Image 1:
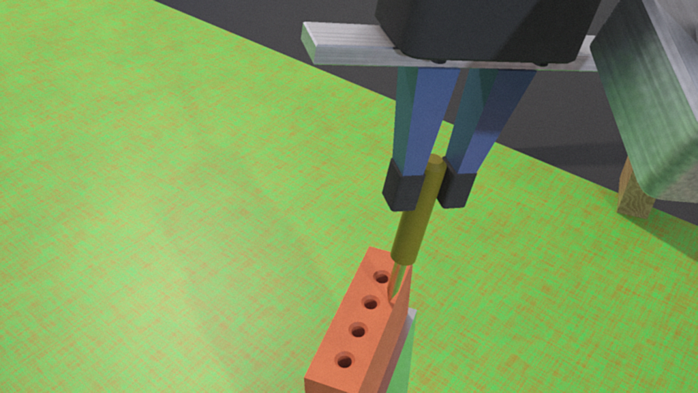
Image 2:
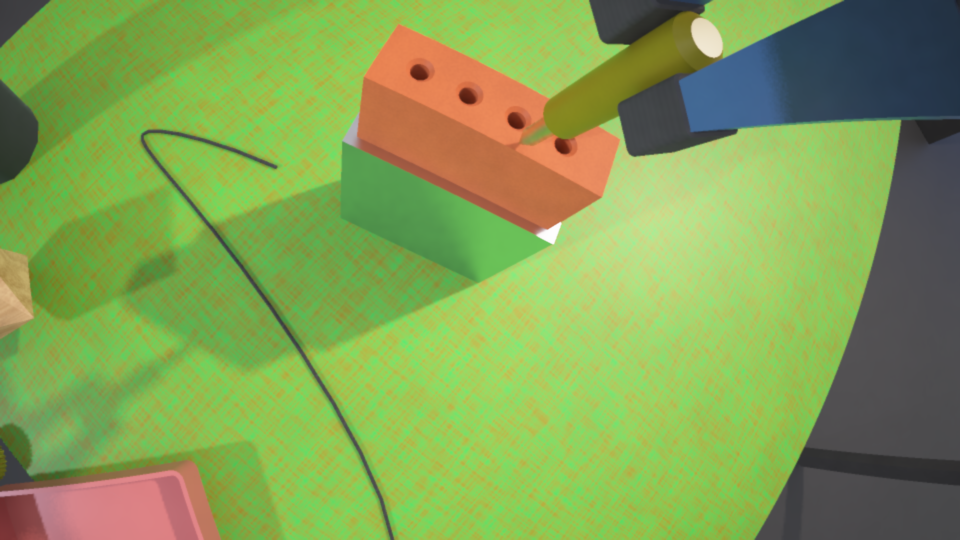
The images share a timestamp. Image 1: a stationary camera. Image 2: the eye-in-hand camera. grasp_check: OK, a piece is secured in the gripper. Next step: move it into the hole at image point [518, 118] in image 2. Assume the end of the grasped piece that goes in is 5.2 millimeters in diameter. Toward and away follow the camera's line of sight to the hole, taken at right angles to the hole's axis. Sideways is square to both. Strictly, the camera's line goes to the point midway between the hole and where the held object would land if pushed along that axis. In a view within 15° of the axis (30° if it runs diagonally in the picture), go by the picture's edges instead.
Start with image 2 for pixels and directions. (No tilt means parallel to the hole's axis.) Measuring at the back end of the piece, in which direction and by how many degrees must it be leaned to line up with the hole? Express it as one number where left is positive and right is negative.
+8°
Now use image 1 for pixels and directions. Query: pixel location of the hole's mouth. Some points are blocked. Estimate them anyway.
[370, 302]
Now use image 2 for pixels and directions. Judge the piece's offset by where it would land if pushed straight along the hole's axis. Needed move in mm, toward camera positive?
-6.1 mm
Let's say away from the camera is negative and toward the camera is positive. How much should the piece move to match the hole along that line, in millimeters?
-6.1 mm
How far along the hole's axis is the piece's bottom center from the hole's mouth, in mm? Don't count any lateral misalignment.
0.2 mm
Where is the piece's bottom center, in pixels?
[519, 143]
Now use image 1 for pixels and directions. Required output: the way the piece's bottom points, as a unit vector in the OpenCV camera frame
[-0.17, 0.78, 0.61]
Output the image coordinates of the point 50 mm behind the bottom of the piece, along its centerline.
[417, 210]
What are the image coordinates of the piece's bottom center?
[389, 301]
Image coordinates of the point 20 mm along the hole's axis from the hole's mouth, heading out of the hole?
[372, 269]
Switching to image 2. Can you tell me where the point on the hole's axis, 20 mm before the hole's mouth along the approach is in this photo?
[545, 83]
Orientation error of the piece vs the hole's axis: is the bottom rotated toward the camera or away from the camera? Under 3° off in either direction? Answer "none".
away
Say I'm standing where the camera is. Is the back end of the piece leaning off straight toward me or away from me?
Toward
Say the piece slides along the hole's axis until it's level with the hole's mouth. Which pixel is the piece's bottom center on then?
[519, 143]
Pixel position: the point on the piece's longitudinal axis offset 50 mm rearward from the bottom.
[622, 83]
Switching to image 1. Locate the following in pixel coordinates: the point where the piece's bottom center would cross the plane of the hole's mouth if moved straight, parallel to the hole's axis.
[388, 301]
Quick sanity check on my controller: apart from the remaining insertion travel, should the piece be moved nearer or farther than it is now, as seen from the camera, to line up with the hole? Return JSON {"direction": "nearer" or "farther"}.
{"direction": "nearer"}
